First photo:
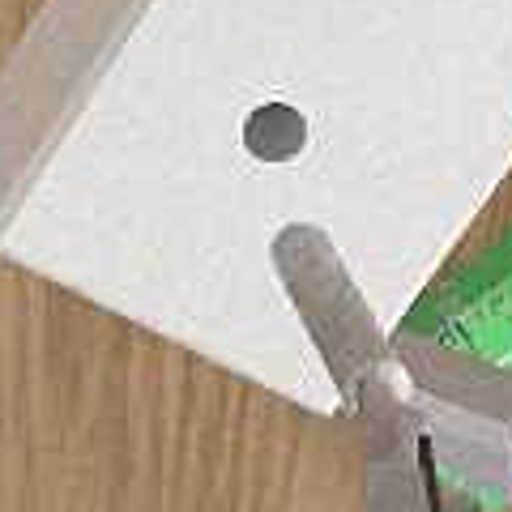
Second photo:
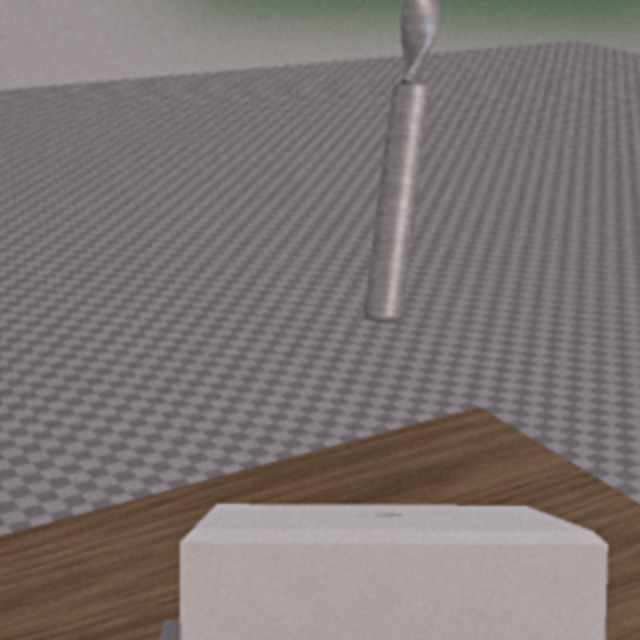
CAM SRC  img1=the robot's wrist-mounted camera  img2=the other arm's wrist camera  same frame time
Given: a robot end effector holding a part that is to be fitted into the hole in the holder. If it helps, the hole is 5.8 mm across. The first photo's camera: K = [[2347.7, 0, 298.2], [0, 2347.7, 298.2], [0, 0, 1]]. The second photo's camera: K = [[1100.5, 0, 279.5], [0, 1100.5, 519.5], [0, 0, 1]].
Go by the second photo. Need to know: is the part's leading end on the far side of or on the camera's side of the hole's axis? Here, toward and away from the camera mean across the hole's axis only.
far side
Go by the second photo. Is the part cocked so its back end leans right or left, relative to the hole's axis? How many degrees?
7 deg right
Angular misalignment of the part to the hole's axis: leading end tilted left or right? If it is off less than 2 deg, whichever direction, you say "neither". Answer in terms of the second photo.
left
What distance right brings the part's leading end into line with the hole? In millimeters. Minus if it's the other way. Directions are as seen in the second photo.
0
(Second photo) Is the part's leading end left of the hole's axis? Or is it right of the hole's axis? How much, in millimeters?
0 mm
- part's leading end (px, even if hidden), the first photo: [299, 248]
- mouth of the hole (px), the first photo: [274, 132]
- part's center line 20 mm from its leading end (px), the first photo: [353, 347]
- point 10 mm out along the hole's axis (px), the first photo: [289, 181]
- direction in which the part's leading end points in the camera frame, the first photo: [-0.19, -0.37, 0.91]
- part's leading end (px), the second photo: [382, 320]
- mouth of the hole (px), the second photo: [379, 514]
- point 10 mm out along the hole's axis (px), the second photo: [380, 434]
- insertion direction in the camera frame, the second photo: [0.00, 1.00, 0.09]
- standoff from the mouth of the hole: 24 mm
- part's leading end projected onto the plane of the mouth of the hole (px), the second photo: [379, 513]
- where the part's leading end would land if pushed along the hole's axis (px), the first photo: [263, 125]
